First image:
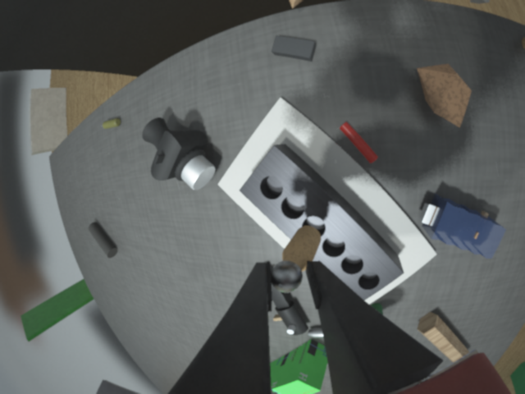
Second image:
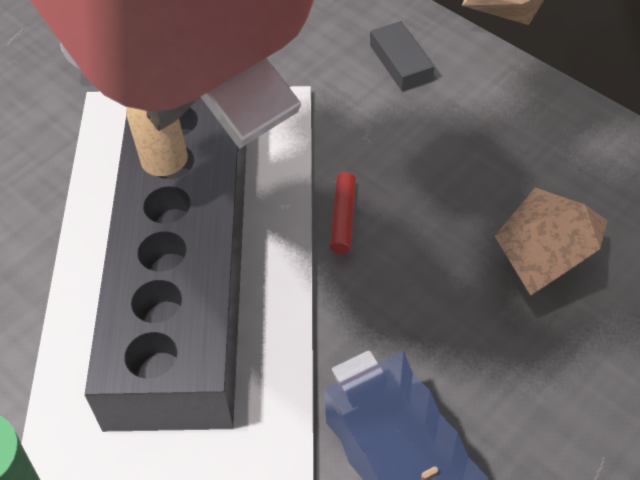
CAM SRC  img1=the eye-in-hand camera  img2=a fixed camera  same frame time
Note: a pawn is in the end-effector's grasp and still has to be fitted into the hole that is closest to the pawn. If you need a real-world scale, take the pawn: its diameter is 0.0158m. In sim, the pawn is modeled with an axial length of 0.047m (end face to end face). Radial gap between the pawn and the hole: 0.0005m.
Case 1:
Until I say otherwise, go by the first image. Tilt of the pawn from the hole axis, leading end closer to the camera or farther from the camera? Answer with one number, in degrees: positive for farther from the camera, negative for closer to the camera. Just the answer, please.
-0.8
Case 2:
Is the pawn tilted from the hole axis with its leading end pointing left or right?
right
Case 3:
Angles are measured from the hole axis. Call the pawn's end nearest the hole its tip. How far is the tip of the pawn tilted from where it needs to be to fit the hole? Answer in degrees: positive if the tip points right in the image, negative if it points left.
+2.2°
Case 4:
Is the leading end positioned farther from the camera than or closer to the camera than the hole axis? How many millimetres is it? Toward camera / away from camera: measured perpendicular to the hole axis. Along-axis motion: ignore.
closer, 3 mm
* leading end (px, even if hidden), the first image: [308, 237]
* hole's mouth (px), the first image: [313, 227]
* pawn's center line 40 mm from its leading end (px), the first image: [286, 276]
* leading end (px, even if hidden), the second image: [164, 159]
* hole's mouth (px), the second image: [166, 204]
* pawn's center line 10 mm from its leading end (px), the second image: [158, 138]
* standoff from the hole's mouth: 22 mm
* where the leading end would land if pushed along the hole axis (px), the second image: [174, 200]
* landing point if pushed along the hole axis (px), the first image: [314, 223]
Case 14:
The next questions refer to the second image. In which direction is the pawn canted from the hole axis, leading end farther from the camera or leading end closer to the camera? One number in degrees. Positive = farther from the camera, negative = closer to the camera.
-2.1
